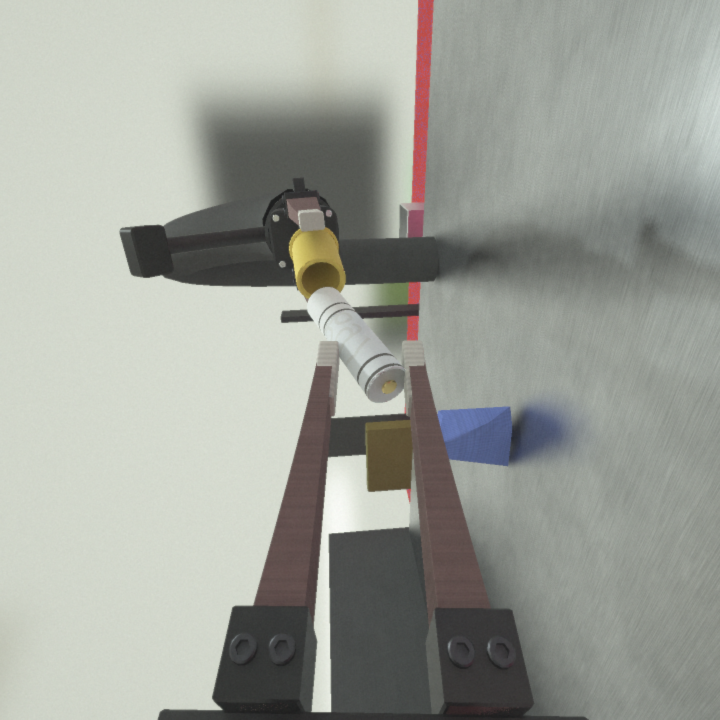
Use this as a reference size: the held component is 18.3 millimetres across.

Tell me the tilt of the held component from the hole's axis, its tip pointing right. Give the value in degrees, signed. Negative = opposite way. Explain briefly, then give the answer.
Tip at (324,303)
50 mm back along its center line: (370,363)
If it were straight, that would be at (338,370)
The difference has a component of 32.9 px right
At about 2.45 px/mm, that's 32.9 / 2.45 = 13.4 mm
Its back end leans asin(13.4 / 50) = 16° that way, so its tip points left
So: -16
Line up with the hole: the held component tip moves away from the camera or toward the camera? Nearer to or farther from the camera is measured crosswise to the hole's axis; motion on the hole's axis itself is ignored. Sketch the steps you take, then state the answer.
Tip at (324,303), hole at (321,281)
Gap along the axis ≈ 4.5 mm
Pushed straight in, it lands at (323,298)
Its miss has a component of 17.5 px away from the camera
Scale that way ≈ 1.76 px/mm
Offset = 17.5 / 1.76 = 9.9 mm
So: toward
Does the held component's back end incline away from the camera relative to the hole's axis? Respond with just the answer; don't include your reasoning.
yes
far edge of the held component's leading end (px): (327,317)
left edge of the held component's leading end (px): (307,309)
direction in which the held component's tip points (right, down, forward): [-0.44, -0.58, 0.68]
